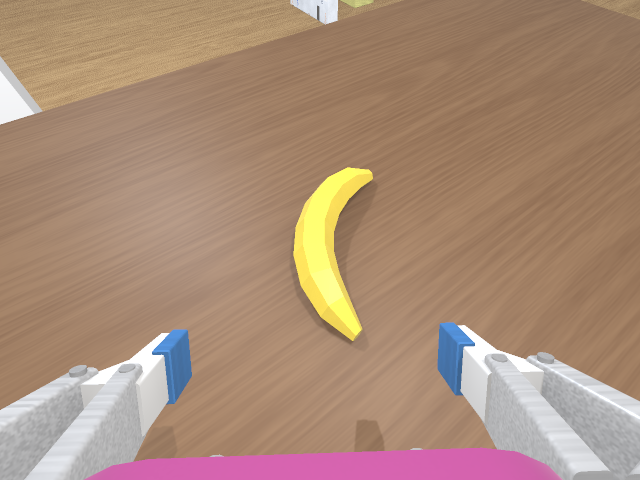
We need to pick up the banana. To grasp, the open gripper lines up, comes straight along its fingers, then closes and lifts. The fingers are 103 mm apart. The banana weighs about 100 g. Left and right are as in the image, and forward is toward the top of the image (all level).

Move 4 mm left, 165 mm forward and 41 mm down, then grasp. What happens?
The fingers miss it, and close on air.
